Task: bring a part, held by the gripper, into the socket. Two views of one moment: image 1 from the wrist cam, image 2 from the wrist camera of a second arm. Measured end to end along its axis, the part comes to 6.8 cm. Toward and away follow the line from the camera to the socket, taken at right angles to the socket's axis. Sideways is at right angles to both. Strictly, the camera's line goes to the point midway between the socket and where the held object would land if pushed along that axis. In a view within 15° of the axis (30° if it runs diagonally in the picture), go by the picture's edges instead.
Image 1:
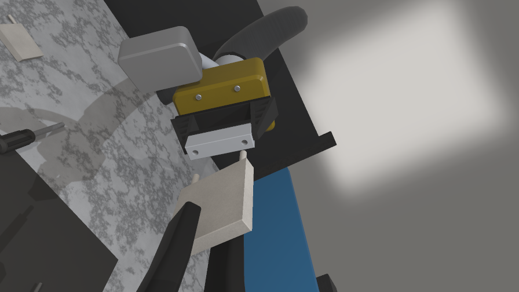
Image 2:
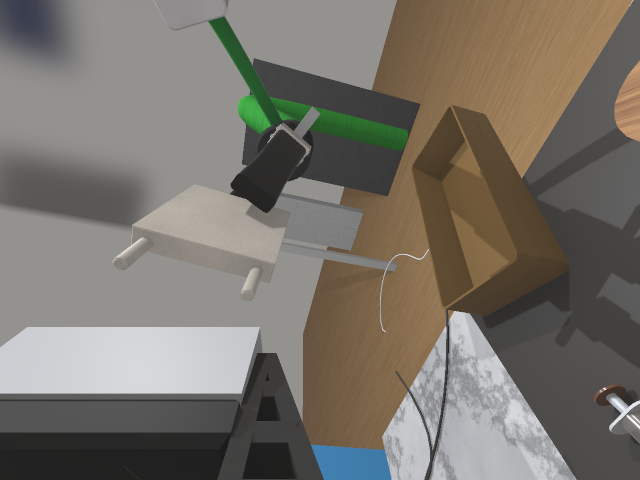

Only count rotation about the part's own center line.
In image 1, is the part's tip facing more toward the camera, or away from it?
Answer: away
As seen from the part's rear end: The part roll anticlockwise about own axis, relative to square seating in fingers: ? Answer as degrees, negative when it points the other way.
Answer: -23
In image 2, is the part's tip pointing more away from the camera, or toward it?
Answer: toward
